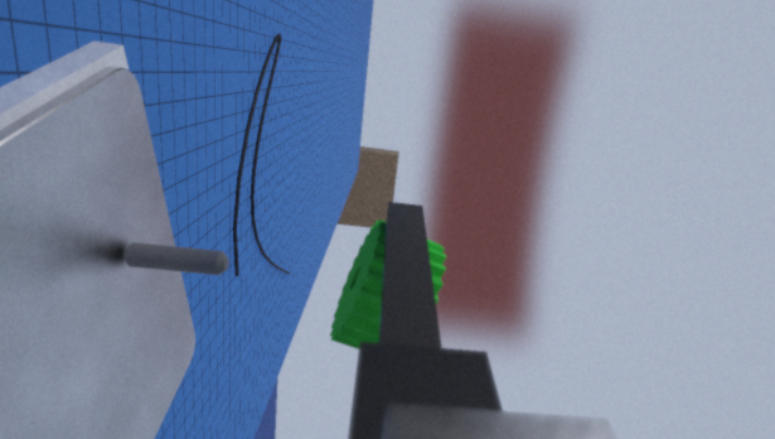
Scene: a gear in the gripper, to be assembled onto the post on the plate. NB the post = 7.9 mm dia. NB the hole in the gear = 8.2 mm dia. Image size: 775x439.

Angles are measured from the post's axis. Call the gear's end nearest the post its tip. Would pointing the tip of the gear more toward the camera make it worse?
Yes
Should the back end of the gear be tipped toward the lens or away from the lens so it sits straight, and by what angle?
Toward the lens, 11°
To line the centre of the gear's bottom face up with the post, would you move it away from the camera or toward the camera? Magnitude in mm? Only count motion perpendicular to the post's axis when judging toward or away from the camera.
Away, 3 mm
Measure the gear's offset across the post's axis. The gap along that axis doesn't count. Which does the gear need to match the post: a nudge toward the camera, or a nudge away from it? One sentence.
It needs a nudge away from the camera.
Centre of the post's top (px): (226, 263)
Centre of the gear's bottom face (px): (355, 278)
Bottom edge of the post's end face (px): (225, 270)
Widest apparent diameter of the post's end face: 13 px
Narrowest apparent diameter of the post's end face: 4 px
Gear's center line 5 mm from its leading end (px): (369, 283)
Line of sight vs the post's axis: 73°
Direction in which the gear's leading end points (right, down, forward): [-0.89, -0.37, -0.25]
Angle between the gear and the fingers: 91°
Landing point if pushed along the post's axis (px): (223, 265)
